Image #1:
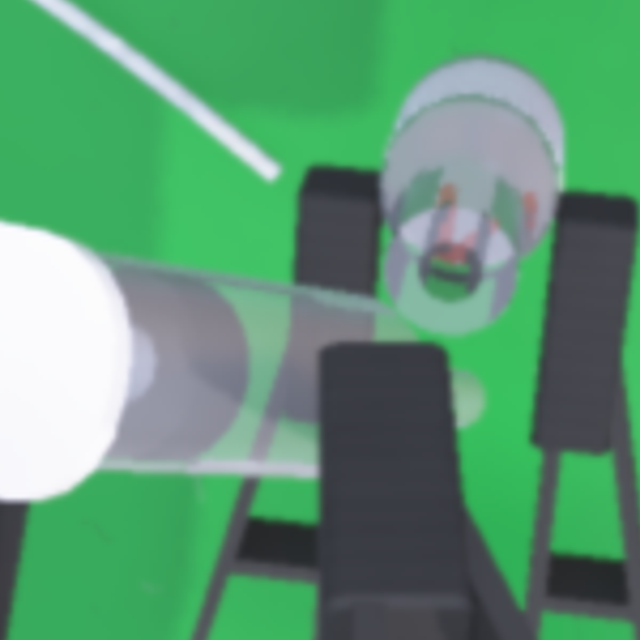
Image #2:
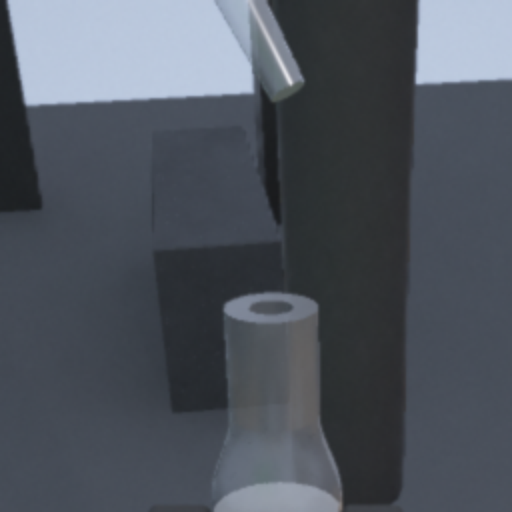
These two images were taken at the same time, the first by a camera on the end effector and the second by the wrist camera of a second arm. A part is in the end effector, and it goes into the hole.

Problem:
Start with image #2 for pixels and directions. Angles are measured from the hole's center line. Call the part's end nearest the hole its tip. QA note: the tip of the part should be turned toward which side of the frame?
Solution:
Left

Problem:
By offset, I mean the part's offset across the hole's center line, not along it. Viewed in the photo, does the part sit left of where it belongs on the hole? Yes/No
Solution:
No

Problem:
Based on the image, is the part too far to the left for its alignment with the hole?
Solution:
No

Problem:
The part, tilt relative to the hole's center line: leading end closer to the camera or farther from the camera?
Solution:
Closer

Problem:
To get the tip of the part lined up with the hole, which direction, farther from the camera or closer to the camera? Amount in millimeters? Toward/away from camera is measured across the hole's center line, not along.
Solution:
Farther, 2 mm

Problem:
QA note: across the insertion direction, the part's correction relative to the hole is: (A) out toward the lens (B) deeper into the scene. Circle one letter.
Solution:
B
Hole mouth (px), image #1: (450, 271)
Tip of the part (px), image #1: (460, 398)
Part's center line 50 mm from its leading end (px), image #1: (95, 360)
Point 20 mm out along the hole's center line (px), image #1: (435, 341)
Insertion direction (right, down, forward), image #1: [0.12, -0.35, 0.93]
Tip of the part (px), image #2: (287, 91)
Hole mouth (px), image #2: (271, 307)
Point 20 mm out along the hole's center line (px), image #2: (266, 159)
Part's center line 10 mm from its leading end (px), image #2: (249, 17)
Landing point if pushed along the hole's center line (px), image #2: (292, 311)
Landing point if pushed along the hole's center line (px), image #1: (479, 292)
